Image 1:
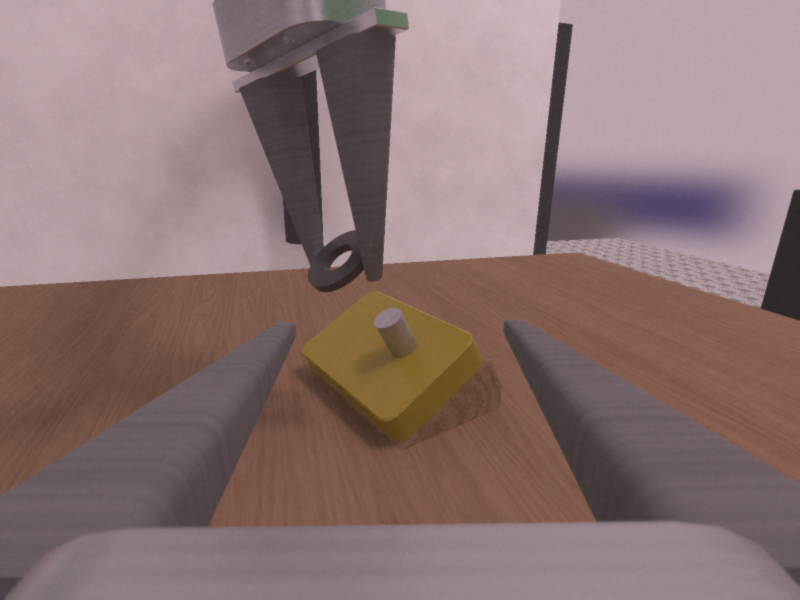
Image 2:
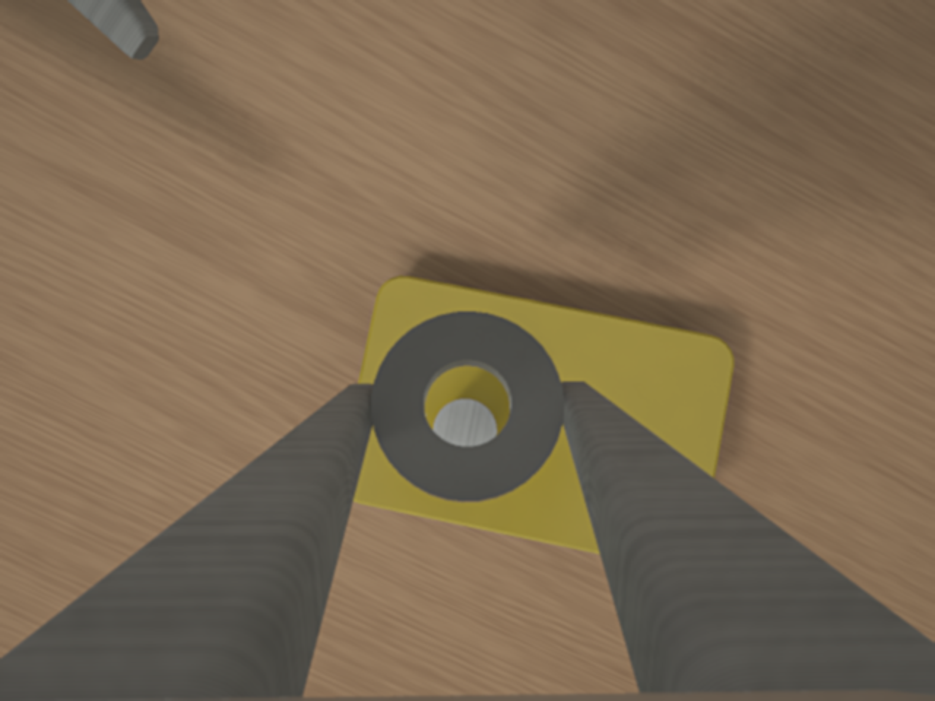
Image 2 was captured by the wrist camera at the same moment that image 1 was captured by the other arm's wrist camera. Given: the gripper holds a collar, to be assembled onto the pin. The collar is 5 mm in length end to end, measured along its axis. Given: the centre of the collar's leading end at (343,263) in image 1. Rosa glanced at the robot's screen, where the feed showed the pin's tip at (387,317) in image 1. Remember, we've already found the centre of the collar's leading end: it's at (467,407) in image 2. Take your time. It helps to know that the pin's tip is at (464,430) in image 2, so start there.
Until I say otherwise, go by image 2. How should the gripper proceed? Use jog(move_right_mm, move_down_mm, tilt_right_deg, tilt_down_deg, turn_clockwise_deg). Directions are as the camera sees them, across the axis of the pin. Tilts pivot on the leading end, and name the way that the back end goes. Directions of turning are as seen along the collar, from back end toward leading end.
jog(-2.0, 6.4, -1, 11, 0)
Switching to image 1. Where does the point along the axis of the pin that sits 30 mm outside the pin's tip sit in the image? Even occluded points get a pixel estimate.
(365,277)
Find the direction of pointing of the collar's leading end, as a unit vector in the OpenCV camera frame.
[0.51, 0.61, 0.61]
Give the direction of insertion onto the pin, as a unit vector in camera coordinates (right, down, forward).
[0.38, 0.75, 0.54]
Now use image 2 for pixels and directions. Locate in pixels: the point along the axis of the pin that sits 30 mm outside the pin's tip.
(460,435)
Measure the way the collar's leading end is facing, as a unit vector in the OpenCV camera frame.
[0.00, 0.27, 0.96]
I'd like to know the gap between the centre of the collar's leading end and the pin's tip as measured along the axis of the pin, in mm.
44.2
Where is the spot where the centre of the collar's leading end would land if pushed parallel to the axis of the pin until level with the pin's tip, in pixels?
(472,406)
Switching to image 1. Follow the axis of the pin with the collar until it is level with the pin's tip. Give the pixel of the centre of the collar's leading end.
(378,324)
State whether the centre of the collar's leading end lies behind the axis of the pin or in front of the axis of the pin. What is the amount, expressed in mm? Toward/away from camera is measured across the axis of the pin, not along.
1.6 mm in front
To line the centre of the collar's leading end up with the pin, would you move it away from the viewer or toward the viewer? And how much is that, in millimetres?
1.6 mm away
